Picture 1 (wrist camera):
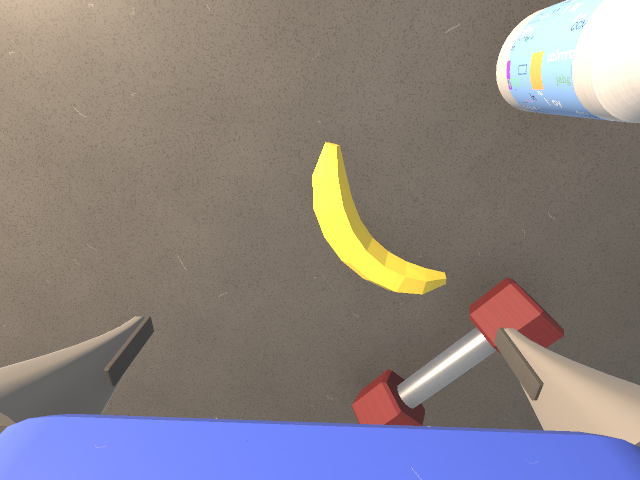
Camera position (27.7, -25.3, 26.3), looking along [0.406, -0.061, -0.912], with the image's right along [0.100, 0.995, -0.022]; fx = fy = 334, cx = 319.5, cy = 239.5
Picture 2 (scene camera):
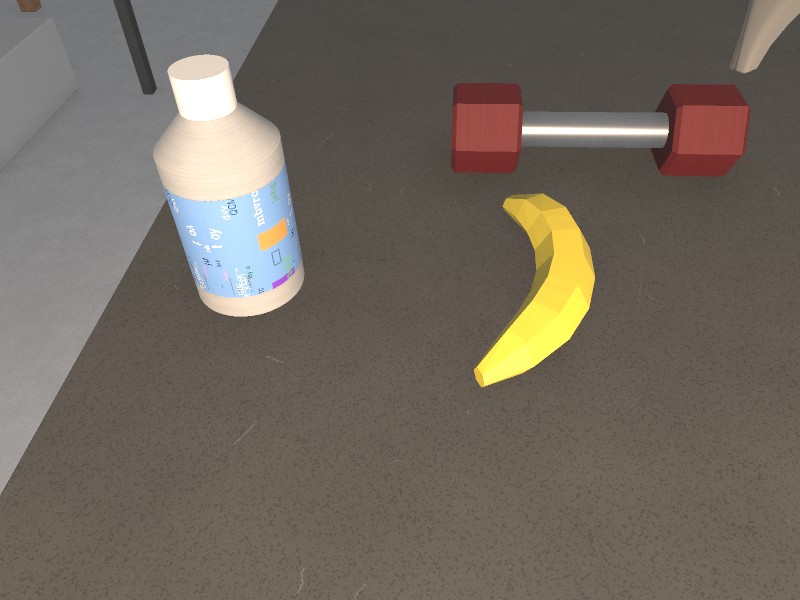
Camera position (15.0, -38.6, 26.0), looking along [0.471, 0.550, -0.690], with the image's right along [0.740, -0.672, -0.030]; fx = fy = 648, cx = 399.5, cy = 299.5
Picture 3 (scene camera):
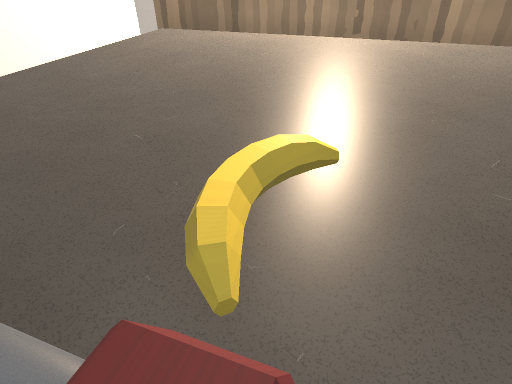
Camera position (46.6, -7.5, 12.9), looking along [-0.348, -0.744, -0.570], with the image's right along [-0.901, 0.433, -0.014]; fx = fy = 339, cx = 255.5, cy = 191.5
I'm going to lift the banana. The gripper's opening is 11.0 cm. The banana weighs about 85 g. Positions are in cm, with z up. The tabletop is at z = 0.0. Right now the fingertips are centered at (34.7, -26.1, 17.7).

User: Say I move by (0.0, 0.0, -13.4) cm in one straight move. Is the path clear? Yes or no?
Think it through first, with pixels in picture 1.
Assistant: Path of the gripper's tip: (323, 328) to (325, 201)
Height above the table: 17.7 cm to 4.3 cm
Nothing is in the way.
Answer: Yes

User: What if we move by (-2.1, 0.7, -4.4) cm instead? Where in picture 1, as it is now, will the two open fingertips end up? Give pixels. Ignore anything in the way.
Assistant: (203, 213) and (469, 221)
